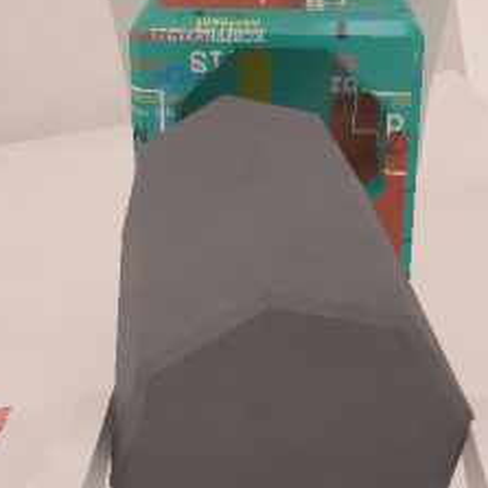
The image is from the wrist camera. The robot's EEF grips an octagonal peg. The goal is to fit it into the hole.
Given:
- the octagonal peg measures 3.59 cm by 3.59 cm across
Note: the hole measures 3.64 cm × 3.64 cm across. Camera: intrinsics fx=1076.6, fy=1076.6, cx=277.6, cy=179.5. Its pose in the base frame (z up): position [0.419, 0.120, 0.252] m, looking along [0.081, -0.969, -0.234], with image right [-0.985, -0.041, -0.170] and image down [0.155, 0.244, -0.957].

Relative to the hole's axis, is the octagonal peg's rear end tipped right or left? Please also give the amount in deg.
right, 7 deg

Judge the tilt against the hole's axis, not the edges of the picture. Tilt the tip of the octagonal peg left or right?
Right

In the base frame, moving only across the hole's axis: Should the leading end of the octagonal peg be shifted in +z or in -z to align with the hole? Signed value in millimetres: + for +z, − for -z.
2

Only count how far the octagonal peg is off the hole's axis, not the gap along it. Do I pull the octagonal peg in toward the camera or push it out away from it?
Pull it in toward the camera, 3 mm.

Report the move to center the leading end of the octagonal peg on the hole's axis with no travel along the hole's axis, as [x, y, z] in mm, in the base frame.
[-6.0, 0.2, 1.5]

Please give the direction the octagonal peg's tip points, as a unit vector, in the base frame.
[0.13, -0.98, 0.16]

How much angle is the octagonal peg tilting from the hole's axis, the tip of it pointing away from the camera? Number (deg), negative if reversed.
1

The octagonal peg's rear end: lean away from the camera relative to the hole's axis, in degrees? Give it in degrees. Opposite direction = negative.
-1
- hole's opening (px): (280, 152)
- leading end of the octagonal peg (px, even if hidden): (243, 207)
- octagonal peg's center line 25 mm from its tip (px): (258, 280)
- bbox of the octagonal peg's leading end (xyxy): [133, 103, 351, 303]
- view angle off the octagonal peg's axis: 24 deg
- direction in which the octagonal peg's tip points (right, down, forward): [-0.11, -0.38, 0.92]
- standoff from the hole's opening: 18 mm
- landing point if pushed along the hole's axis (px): (247, 165)
